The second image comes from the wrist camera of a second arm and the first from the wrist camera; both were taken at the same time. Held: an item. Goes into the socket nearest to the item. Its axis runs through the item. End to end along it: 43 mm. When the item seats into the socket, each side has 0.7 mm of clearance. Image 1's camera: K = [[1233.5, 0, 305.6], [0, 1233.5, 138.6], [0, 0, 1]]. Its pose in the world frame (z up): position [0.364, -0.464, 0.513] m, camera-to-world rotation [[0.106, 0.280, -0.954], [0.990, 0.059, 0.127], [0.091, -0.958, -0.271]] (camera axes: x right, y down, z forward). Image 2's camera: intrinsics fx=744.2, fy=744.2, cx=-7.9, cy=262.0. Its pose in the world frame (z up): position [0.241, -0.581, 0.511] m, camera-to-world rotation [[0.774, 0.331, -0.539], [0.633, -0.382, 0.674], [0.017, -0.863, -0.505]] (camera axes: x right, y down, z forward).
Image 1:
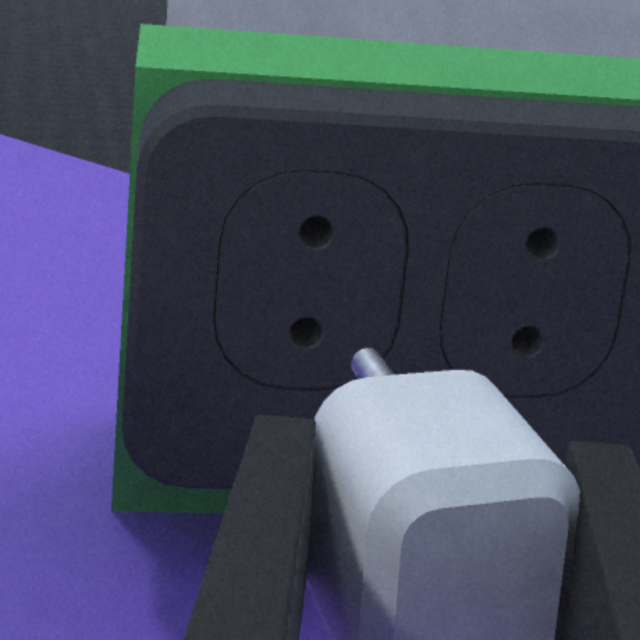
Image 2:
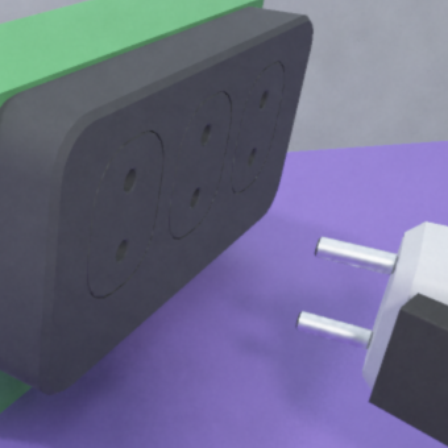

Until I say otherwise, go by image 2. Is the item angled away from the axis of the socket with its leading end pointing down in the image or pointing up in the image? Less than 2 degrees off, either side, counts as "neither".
down
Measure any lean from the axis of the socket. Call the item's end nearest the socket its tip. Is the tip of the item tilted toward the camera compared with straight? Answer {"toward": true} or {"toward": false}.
{"toward": true}
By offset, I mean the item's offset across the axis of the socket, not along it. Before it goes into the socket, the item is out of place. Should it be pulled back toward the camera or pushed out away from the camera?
Pulled back
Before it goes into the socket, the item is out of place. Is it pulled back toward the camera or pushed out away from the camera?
Pushed out
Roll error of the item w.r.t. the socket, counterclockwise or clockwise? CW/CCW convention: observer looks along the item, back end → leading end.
counterclockwise
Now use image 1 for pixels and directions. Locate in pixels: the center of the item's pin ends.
(360,421)
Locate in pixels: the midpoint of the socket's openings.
(311,283)
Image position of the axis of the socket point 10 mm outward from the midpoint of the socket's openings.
(317,307)
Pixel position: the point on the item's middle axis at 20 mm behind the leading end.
(408,498)
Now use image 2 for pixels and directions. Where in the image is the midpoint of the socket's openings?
(126,216)
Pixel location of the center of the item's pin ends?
(306,284)
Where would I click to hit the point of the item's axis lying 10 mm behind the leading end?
(356,297)
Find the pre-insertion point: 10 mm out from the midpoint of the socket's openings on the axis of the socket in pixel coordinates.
(163,229)
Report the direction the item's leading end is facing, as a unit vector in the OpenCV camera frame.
[-0.87, -0.26, 0.43]
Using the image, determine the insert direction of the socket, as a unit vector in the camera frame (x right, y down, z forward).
[-0.77, -0.33, 0.54]
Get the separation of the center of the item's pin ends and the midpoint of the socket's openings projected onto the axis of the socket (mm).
43.2
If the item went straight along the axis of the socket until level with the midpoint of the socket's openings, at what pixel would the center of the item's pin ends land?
(130,223)
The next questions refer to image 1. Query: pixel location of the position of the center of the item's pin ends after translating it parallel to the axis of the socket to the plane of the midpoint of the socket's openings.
(324,299)
